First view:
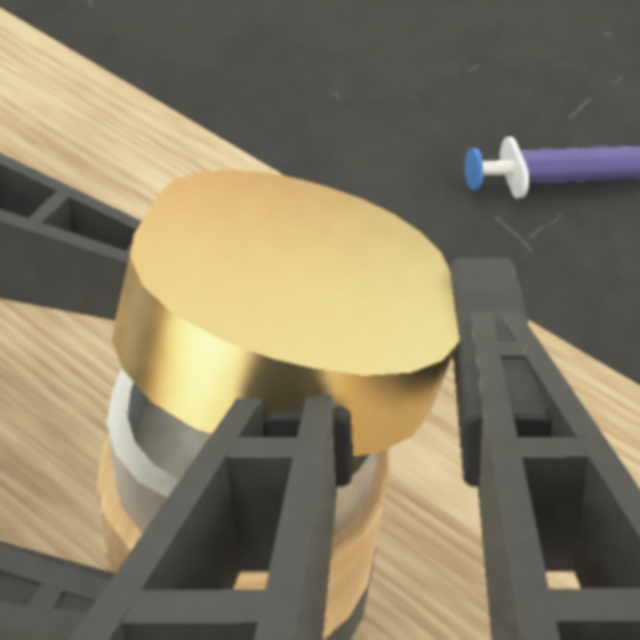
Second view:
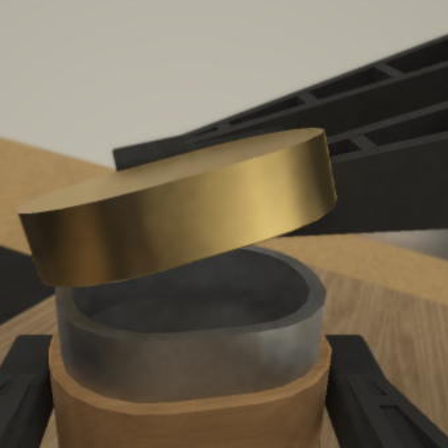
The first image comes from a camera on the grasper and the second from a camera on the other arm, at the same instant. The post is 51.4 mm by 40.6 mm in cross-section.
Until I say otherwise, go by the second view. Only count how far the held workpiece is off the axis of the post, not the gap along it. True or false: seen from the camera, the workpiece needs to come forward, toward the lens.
True
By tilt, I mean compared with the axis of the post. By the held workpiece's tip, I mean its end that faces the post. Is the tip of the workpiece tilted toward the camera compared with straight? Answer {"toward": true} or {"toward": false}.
{"toward": true}
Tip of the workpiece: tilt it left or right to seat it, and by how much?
Left by 15°
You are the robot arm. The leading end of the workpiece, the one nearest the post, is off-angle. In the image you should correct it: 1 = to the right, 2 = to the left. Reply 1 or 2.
2
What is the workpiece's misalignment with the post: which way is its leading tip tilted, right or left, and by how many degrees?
Right, 15 degrees
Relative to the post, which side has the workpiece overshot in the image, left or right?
Left
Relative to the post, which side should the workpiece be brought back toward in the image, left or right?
Right
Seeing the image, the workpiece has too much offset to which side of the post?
The left
